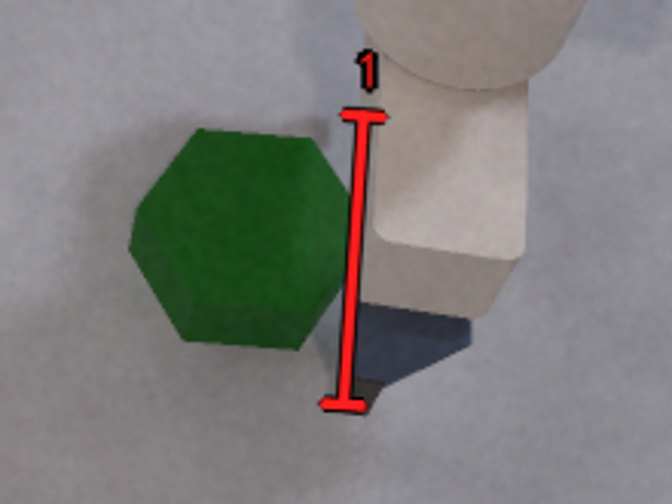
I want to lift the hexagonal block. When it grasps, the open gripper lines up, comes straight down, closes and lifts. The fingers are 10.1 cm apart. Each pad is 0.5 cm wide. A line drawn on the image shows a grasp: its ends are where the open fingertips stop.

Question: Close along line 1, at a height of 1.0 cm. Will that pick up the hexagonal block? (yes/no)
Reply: no
